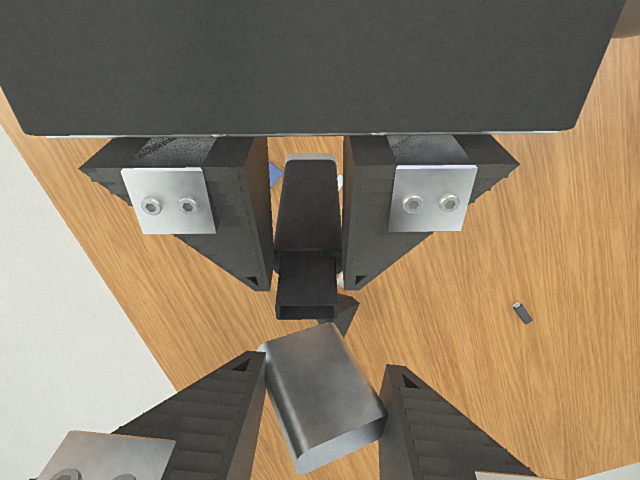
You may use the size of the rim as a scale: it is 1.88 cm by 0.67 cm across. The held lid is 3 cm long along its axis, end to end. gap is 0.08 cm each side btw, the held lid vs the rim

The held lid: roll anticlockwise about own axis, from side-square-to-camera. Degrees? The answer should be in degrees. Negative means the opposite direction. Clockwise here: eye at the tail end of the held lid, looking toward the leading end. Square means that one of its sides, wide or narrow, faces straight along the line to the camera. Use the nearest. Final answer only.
-17

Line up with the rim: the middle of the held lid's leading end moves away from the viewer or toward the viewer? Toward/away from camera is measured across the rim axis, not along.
toward

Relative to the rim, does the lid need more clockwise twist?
No.

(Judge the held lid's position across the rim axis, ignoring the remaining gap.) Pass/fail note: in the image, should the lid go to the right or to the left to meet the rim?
To the right

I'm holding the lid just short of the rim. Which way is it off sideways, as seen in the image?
Left.

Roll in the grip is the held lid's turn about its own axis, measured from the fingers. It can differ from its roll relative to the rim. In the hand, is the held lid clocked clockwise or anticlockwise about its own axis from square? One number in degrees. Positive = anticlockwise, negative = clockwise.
1

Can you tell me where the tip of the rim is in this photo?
(306, 312)

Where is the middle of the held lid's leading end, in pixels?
(297, 344)

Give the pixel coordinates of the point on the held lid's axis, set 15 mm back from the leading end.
(318, 389)

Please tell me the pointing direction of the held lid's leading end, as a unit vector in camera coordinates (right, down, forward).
[-0.41, -0.56, 0.72]

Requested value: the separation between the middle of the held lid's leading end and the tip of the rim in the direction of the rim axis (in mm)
10.0

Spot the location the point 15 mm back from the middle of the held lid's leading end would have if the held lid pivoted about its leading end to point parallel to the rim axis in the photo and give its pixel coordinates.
(294, 394)

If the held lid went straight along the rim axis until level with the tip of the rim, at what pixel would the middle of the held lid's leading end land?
(298, 316)

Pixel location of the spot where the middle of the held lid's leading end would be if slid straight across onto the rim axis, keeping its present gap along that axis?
(305, 340)

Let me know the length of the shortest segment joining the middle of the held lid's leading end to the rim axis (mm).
3.1
